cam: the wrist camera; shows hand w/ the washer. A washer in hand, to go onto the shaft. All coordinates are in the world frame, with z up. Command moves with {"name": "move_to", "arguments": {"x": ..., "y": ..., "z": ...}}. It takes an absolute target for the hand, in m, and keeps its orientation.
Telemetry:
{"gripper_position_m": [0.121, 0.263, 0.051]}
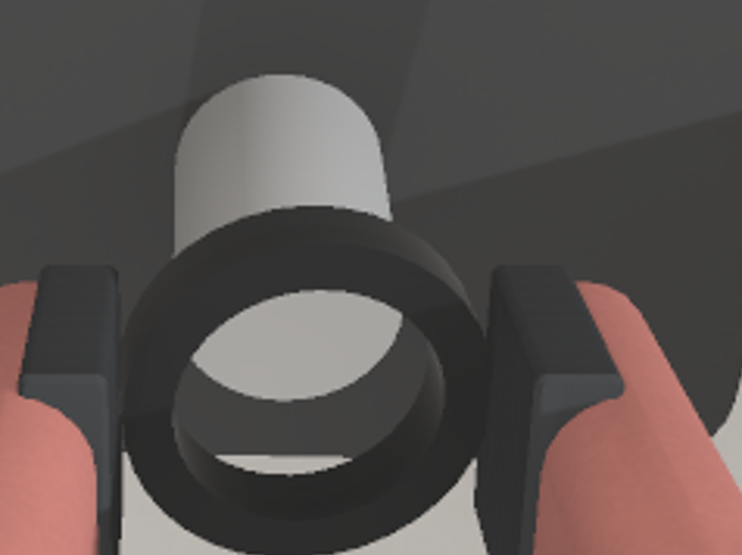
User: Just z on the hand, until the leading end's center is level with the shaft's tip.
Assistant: {"name": "move_to", "arguments": {"x": 0.121, "y": 0.263, "z": 0.036}}

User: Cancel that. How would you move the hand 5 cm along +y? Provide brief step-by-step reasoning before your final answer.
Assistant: Now at [0.121, 0.263, 0.051]
Move by [0.000, 0.050, 0.000]
x: 0.121 + 0.000 = 0.121
y: 0.263 + 0.050 = 0.313
z: 0.051 + 0.000 = 0.051
=> {"name": "move_to", "arguments": {"x": 0.121, "y": 0.313, "z": 0.051}}
